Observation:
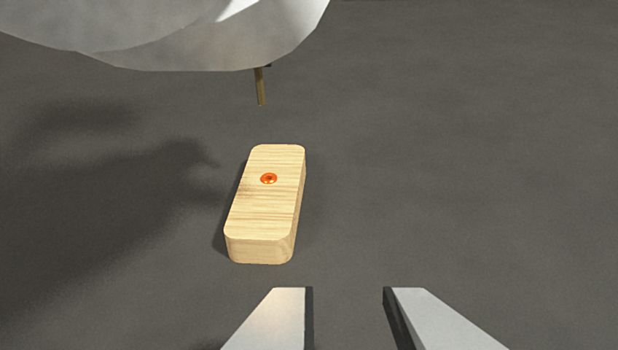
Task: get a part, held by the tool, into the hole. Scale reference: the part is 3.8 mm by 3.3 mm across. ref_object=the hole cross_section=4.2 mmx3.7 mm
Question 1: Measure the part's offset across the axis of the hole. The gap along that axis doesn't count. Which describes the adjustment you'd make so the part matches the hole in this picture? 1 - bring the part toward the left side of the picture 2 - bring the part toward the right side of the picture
1

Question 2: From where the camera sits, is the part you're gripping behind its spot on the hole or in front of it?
Behind

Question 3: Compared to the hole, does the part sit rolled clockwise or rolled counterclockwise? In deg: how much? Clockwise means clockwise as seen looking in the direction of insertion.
Can't tell exactly from this view: probably between 26° clockwise and 28° counterclockwise. A closer look or another angle would help.
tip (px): [261, 104]
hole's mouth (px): [268, 176]
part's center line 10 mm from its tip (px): [259, 84]
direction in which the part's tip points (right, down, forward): [0.04, 0.80, 0.59]
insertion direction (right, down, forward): [0.04, 0.80, 0.59]
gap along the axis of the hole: 41 mm
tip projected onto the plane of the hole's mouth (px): [270, 174]
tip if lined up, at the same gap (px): [260, 106]
